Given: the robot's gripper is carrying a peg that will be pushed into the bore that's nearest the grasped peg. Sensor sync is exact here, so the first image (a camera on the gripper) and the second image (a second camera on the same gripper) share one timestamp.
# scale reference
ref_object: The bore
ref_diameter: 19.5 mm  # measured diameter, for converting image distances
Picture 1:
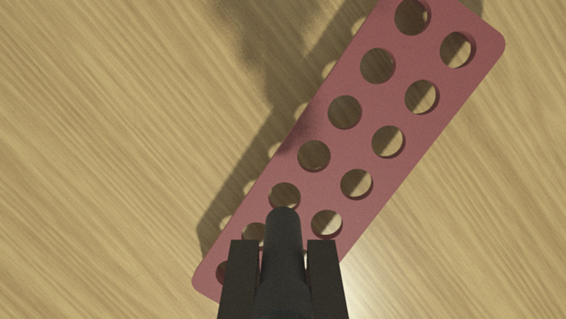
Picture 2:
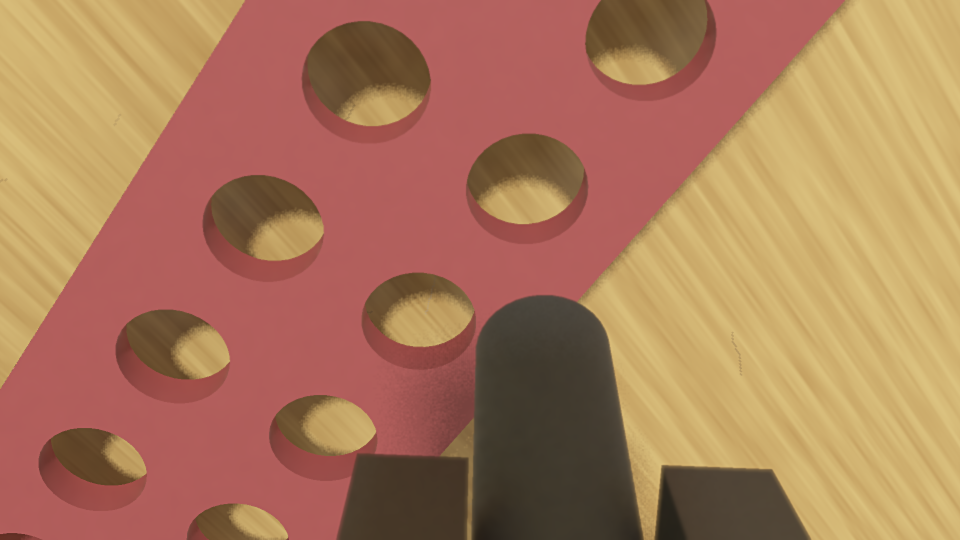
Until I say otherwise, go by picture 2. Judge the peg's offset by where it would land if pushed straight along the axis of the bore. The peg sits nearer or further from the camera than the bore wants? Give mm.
Further, 2.6 mm.
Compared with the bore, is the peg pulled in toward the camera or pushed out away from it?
Pushed out
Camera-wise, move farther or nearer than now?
Nearer
